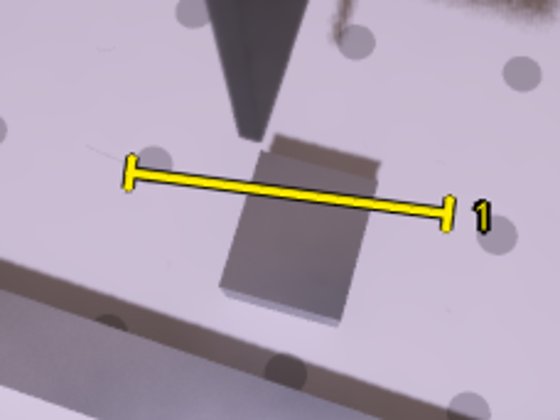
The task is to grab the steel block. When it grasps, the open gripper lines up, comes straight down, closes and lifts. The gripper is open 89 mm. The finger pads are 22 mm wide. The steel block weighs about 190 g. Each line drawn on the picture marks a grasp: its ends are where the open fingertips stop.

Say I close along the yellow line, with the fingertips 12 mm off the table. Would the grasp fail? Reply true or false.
false
